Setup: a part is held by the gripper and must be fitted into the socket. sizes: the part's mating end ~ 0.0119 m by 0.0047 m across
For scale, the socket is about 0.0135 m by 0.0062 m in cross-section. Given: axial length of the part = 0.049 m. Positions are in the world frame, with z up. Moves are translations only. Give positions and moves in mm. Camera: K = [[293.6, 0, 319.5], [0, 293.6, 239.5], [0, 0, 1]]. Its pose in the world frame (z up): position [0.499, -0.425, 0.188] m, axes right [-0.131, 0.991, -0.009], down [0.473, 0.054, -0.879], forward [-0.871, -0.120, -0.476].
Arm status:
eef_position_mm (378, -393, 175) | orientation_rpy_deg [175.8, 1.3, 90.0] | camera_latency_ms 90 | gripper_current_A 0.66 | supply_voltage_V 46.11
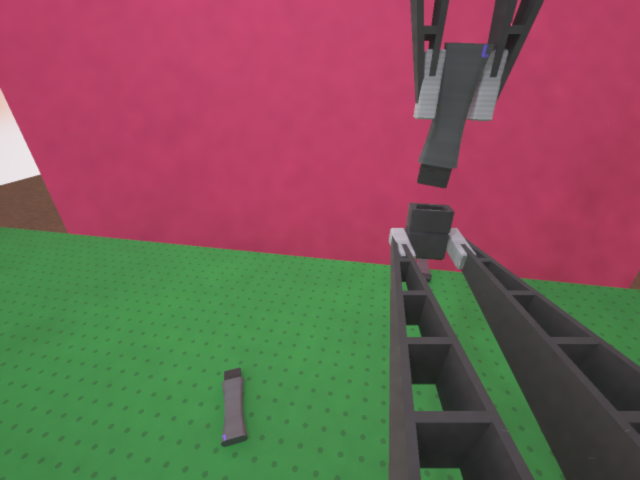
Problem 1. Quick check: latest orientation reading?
[175.8, 1.3, 90.0]
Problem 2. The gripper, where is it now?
(378, -393, 175)
